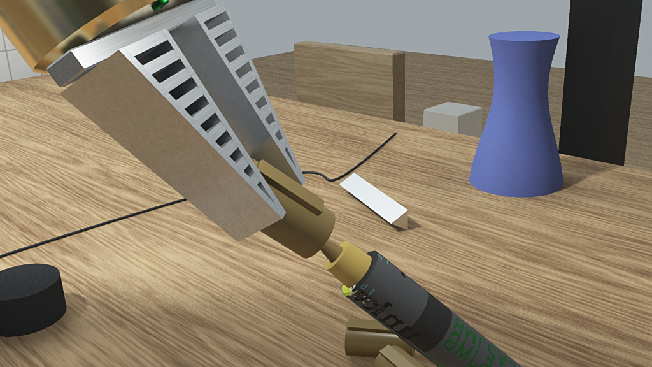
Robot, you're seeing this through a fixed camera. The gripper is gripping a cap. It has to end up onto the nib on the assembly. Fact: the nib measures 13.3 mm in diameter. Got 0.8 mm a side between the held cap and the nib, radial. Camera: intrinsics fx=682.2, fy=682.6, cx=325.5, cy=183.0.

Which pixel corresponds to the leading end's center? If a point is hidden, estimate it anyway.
[318, 234]
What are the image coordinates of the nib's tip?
[321, 243]
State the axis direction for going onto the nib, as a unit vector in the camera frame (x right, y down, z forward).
[0.76, 0.61, 0.21]
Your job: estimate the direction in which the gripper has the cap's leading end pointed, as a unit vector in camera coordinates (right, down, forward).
[0.77, 0.52, 0.37]
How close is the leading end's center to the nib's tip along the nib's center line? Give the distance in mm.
3 mm
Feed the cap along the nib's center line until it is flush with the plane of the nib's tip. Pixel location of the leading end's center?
[325, 240]
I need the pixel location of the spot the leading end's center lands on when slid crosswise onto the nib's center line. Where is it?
[315, 237]
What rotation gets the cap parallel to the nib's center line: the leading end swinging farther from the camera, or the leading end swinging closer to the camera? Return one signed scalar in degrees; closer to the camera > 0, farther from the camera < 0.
9
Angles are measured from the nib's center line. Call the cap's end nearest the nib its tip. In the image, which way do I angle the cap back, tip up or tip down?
Tip down
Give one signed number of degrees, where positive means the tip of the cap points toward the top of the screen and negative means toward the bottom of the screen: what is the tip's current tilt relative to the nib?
5
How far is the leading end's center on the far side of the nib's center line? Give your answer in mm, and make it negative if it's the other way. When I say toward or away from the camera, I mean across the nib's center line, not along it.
-1
